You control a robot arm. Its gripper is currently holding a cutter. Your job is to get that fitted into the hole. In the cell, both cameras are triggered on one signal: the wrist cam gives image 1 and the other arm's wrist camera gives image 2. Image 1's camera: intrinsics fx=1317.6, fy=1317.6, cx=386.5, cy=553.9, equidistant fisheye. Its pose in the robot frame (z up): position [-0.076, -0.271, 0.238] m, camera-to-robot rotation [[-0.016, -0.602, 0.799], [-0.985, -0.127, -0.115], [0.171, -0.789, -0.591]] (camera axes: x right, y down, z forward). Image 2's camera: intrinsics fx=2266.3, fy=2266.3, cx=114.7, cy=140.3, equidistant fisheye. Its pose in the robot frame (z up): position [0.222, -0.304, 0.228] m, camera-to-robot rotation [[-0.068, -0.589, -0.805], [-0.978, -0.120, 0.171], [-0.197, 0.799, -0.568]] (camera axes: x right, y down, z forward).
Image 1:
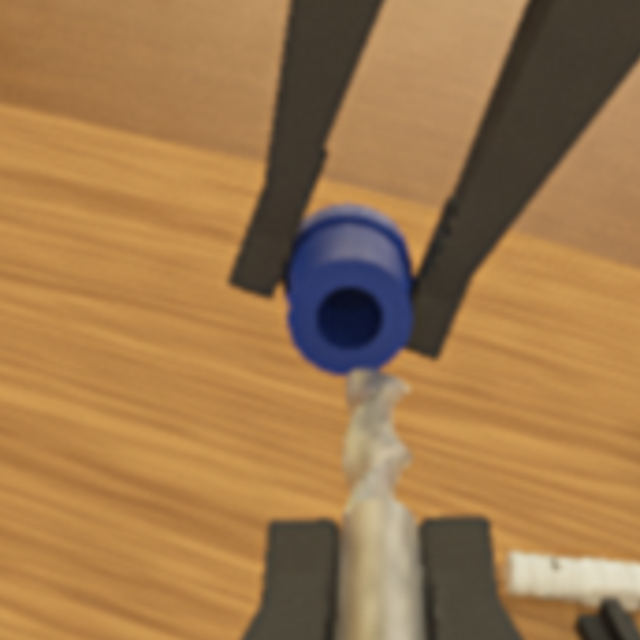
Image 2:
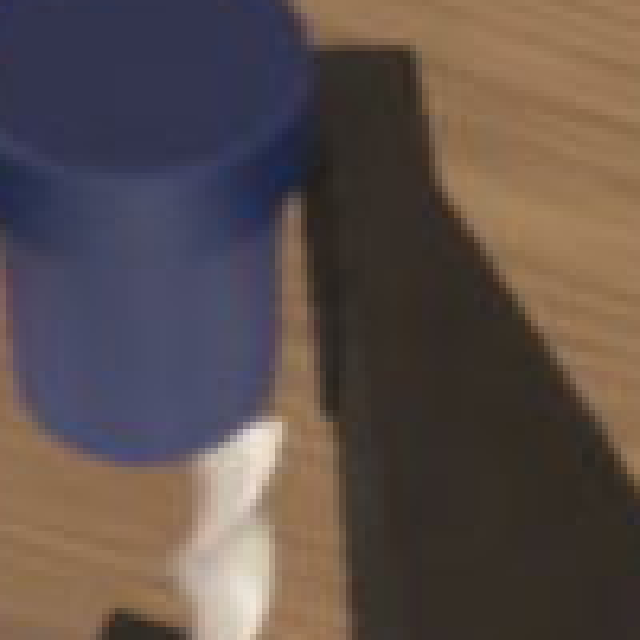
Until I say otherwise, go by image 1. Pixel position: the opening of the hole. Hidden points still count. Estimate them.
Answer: [349, 318]

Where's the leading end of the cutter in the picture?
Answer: [376, 384]

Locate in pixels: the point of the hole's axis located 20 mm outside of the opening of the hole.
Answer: [352, 366]

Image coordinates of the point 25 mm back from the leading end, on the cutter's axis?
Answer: [378, 462]

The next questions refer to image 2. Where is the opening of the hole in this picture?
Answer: [145, 358]

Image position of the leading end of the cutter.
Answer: [225, 406]

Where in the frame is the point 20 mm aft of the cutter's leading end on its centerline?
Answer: [219, 557]

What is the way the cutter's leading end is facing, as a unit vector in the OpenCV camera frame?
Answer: [-0.02, -0.68, -0.73]

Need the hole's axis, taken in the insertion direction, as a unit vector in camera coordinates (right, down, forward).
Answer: [-0.04, -0.70, -0.71]

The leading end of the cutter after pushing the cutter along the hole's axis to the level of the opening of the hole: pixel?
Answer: [225, 307]

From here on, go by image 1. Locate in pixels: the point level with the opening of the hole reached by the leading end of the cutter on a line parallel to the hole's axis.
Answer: [374, 357]

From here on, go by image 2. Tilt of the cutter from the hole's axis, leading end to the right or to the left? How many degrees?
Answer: 1° right

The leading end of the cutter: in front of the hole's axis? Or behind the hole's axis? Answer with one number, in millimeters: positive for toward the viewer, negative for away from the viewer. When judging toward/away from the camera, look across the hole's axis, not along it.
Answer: -4.3

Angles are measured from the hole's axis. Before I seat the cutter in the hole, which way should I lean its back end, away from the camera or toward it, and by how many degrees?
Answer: Toward the camera, by 2 degrees.

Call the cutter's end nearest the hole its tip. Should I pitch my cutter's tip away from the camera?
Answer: Yes.

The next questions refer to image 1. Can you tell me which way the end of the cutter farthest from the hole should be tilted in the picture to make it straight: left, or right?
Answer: Right

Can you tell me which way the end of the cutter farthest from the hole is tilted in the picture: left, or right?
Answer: Left
